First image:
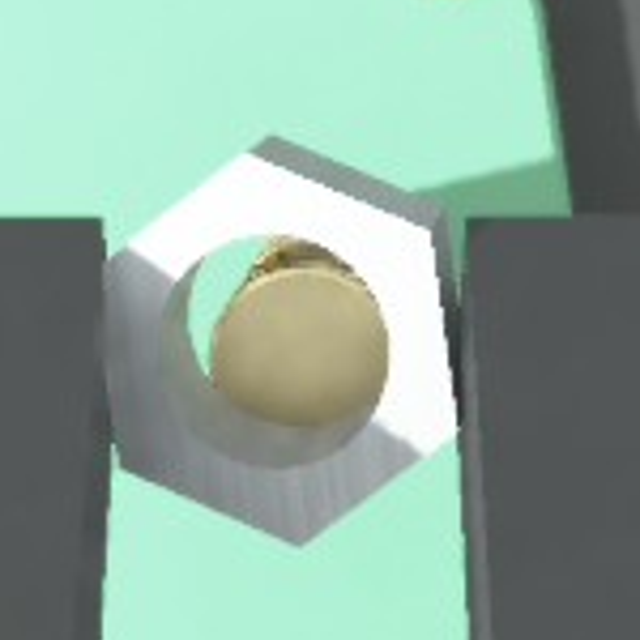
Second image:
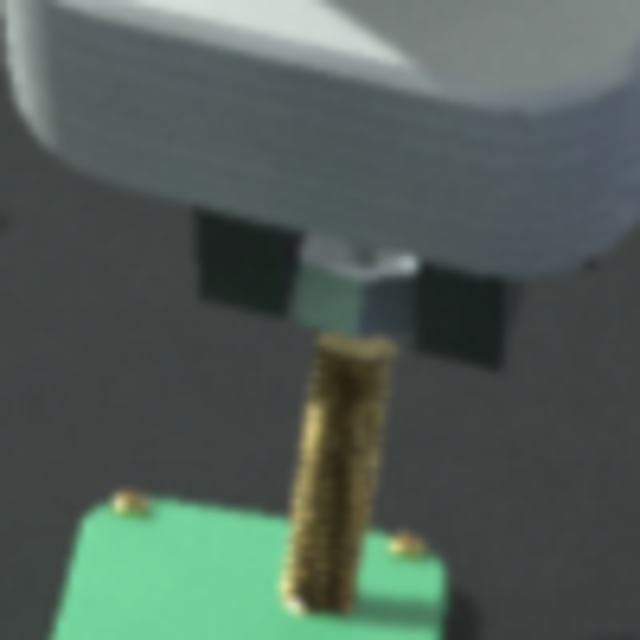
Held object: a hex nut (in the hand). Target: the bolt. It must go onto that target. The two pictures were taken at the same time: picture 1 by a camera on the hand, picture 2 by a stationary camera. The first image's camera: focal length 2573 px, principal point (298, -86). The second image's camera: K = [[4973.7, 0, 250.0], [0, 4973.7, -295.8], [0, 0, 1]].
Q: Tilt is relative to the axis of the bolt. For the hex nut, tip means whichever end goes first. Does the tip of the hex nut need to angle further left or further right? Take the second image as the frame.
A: Further left
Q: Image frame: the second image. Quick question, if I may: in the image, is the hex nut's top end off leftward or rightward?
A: It is off 6° leftward.
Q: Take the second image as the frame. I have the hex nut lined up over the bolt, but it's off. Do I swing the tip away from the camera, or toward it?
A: Toward the camera.
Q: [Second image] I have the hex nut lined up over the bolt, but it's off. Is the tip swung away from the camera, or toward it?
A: Away from the camera.
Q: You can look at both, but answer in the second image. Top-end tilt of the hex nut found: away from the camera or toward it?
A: The top end is tilted 3° toward the camera.
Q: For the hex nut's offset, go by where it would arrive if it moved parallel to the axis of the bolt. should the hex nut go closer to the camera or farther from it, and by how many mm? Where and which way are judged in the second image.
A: closer to the camera, 3 mm
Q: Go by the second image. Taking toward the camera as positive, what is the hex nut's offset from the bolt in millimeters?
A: -3 mm
